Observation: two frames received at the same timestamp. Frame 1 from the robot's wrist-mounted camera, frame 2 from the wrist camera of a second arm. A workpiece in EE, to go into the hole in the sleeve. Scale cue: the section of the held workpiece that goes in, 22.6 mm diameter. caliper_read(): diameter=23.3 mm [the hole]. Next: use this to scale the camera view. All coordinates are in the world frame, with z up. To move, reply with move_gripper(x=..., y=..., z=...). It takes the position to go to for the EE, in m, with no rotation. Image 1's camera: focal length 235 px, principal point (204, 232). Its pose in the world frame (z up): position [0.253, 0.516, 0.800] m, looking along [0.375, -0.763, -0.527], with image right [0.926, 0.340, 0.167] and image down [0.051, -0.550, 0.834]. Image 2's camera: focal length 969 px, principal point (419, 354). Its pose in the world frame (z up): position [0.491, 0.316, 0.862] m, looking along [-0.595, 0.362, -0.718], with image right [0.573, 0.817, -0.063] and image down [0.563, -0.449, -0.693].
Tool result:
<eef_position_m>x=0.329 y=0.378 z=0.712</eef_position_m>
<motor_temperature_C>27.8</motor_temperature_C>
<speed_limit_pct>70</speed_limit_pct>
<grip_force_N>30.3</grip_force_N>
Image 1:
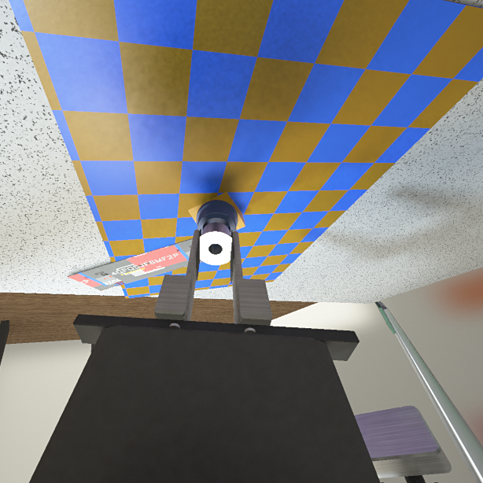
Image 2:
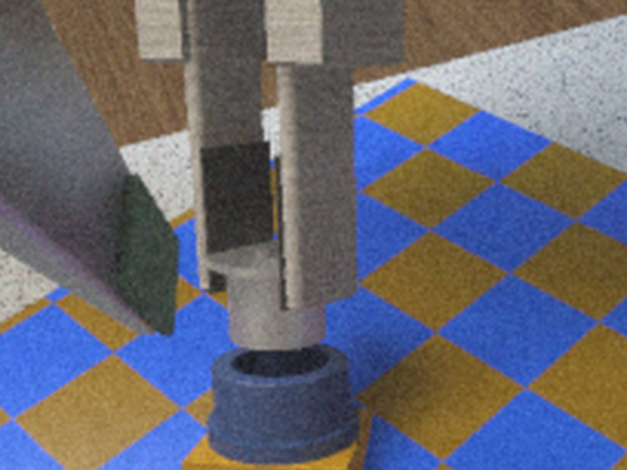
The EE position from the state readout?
x=0.329 y=0.378 z=0.712
